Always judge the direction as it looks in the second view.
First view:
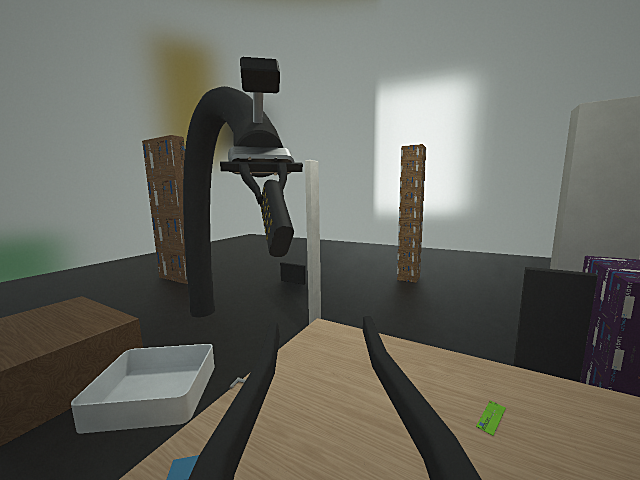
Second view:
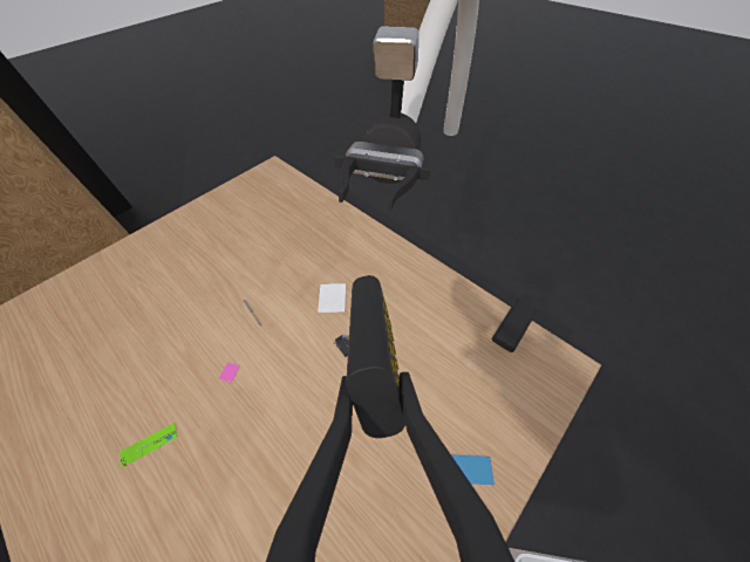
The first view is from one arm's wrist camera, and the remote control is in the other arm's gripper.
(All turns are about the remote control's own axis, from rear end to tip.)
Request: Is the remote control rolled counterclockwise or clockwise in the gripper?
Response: counterclockwise

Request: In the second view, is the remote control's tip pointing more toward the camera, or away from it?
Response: away

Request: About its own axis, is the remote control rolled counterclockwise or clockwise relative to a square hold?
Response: counterclockwise
